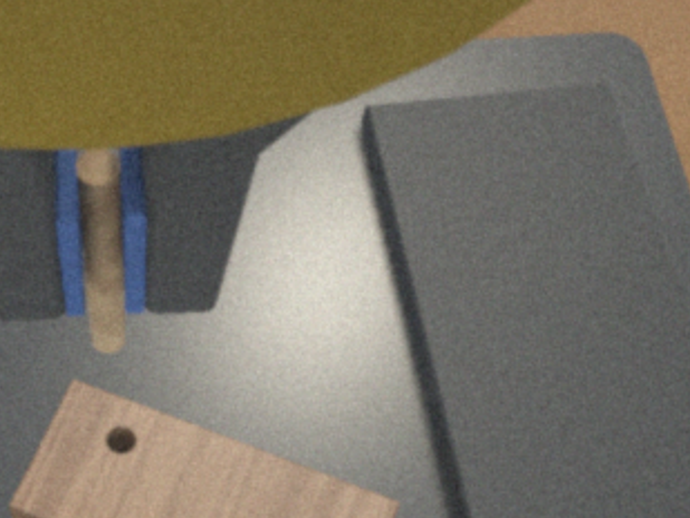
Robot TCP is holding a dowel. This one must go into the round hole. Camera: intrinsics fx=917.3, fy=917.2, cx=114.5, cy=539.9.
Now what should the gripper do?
Shift the dowel 2 mm right and 2 mm farther from the camera. Then slide it straight in.
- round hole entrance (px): (121, 439)
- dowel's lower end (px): (108, 338)
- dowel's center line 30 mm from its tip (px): (100, 205)
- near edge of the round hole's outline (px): (121, 453)
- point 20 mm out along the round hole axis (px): (119, 389)
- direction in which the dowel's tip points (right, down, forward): [0.03, 0.34, 0.94]
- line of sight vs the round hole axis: 26 degrees
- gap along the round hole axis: 39 mm
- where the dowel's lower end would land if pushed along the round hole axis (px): (113, 448)
